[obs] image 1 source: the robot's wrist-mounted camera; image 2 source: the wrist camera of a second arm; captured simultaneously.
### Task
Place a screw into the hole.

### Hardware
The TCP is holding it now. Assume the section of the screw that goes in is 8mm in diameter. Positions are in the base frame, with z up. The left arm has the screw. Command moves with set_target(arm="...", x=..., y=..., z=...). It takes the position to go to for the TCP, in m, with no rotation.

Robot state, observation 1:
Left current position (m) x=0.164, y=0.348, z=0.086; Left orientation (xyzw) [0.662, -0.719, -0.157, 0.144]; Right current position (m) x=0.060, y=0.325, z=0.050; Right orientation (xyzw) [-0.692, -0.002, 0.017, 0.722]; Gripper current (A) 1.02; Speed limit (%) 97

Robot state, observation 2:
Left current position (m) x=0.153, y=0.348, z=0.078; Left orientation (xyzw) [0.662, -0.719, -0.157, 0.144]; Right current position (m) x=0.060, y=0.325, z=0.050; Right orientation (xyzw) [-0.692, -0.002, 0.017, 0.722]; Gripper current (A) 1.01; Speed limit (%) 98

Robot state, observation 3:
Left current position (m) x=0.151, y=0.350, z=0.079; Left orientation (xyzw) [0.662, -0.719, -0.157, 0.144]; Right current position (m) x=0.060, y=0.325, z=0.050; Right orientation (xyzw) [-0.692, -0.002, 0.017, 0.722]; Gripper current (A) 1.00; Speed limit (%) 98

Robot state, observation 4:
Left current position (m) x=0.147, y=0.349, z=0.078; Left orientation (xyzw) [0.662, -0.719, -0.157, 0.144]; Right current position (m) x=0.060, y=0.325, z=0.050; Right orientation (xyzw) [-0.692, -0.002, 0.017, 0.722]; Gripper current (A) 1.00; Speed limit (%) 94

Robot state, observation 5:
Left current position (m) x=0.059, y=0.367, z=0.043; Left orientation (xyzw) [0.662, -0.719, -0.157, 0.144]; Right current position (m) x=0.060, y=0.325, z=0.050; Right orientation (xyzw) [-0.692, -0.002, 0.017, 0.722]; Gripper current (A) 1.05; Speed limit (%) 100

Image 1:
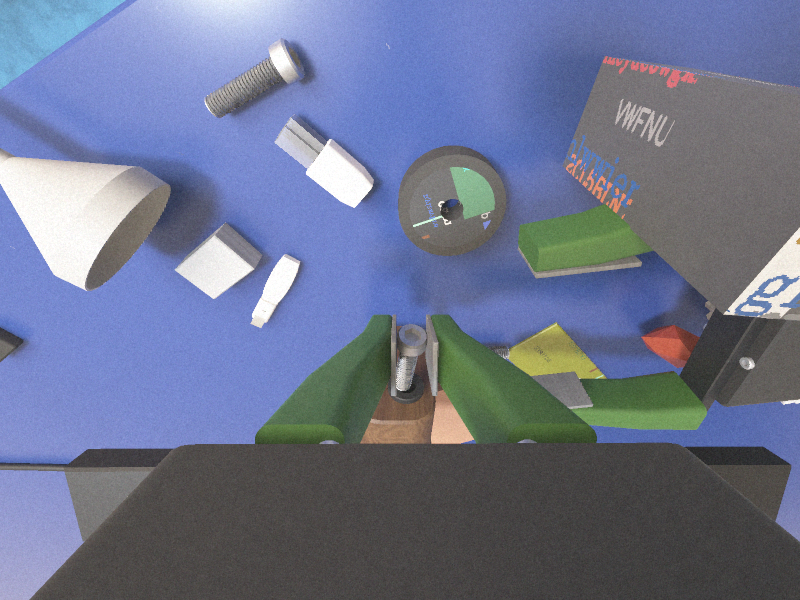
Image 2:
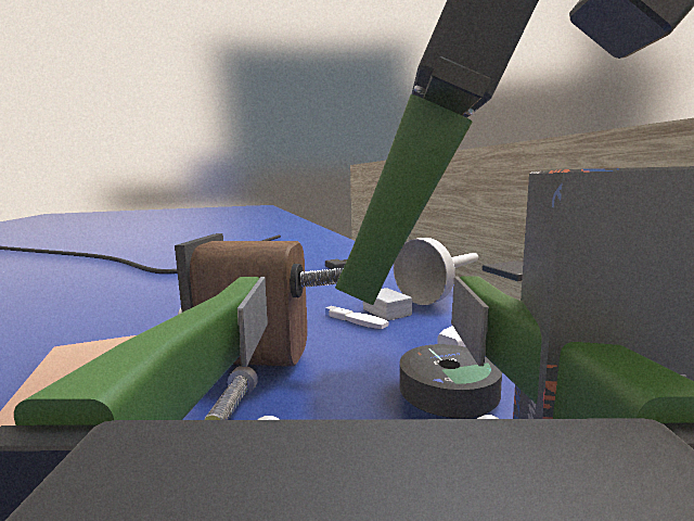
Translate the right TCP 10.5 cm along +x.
set_target(arm="right", x=0.165, y=0.325, z=0.050)
